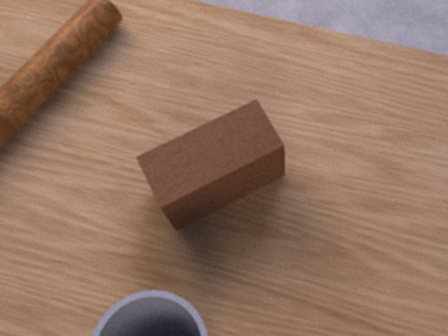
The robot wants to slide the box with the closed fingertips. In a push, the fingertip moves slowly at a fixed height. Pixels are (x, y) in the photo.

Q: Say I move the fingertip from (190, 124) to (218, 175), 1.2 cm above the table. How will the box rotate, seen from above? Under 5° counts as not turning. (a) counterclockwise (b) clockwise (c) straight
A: c

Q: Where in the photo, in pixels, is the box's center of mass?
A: (215, 166)
